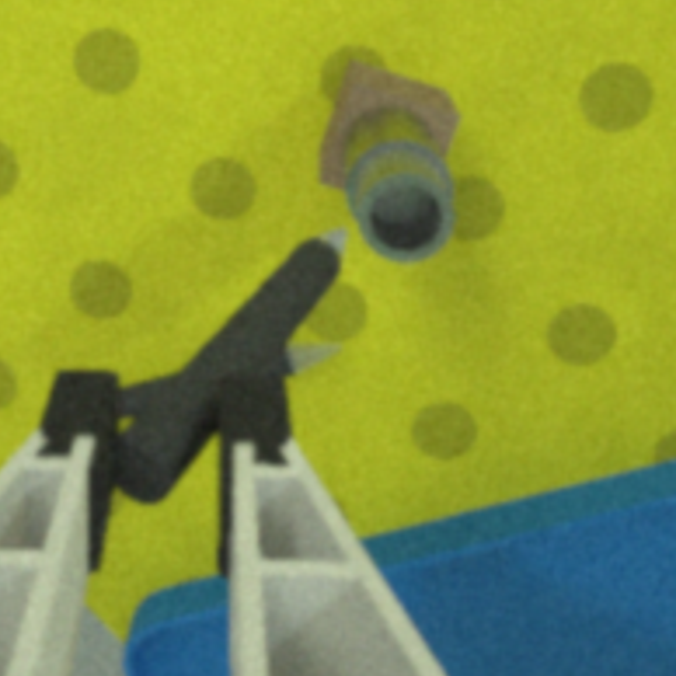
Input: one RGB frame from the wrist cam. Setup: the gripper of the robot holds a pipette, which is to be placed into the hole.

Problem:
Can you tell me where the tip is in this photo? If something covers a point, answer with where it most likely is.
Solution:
(342, 232)

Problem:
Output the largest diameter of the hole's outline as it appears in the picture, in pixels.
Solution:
72

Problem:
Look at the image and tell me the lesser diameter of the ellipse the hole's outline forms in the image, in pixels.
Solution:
67

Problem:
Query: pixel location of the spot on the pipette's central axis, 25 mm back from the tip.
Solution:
(303, 278)

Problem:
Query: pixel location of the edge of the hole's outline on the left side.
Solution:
(369, 222)

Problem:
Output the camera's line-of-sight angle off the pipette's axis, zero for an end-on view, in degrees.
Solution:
26

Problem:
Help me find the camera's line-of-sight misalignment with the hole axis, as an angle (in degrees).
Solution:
21

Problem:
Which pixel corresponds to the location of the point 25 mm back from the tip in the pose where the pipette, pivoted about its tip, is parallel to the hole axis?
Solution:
(345, 283)

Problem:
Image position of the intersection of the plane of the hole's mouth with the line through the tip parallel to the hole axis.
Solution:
(342, 226)

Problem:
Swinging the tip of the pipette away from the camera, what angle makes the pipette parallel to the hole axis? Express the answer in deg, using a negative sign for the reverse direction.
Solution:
-3

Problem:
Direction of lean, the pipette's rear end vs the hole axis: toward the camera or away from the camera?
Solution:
Toward

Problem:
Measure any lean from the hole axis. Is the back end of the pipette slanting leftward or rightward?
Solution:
It slants leftward.

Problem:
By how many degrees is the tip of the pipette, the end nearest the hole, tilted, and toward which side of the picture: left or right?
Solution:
18° to the right
